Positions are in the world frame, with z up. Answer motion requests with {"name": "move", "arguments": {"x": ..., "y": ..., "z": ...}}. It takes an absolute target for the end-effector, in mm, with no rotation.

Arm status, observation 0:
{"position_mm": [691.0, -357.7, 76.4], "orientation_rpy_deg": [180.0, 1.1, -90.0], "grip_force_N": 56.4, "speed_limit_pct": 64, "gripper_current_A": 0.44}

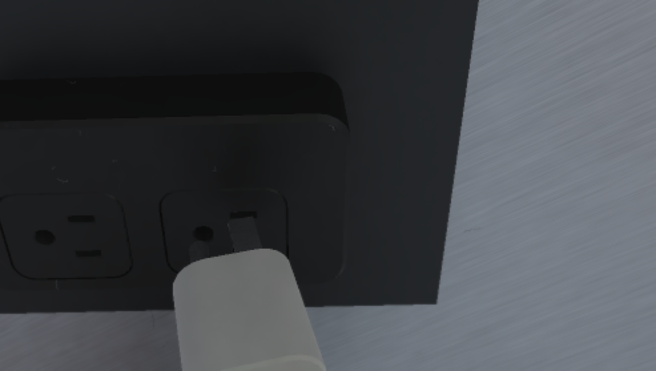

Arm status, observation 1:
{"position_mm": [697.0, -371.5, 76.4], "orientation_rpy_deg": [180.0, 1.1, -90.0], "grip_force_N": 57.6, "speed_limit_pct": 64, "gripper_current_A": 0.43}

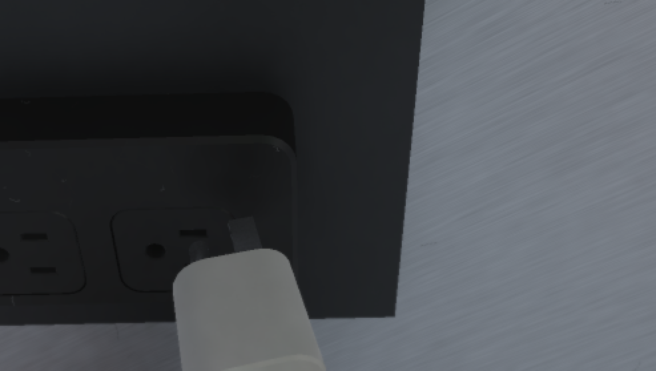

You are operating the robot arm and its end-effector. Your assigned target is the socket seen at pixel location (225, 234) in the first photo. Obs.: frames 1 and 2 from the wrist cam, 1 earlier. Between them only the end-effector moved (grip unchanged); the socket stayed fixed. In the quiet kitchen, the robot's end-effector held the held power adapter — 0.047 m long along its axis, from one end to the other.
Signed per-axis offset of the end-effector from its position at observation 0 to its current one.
[6.0, -13.8, 0.0]
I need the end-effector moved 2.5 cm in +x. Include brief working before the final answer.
Now at [697.0, -371.5, 76.4]
Move by [25.0, 0.0, 0.0]
x: 697.0 + 25.0 = 722.0
y: -371.5 + 0.0 = -371.5
z: 76.4 + 0.0 = 76.4
Final answer: {"name": "move", "arguments": {"x": 722.0, "y": -371.5, "z": 76.4}}
